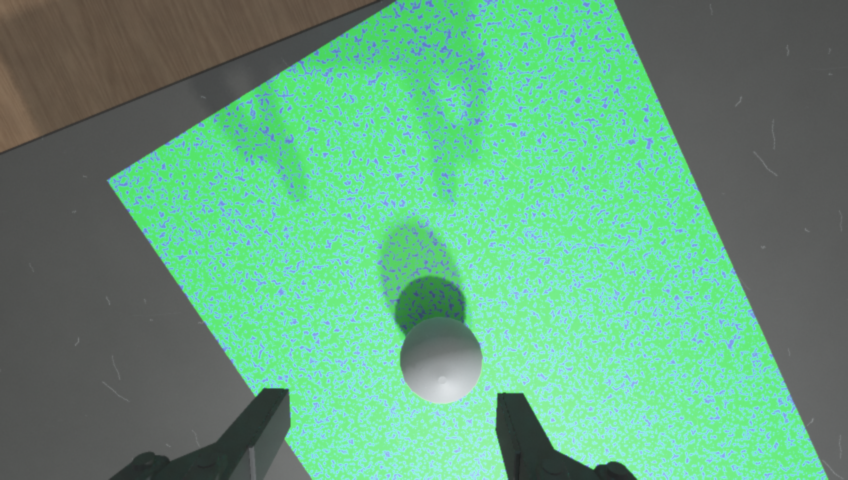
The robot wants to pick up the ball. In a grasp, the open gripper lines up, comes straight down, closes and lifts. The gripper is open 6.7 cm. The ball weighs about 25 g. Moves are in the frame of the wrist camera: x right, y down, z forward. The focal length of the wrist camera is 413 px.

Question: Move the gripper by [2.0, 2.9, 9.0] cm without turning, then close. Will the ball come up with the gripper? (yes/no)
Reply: no
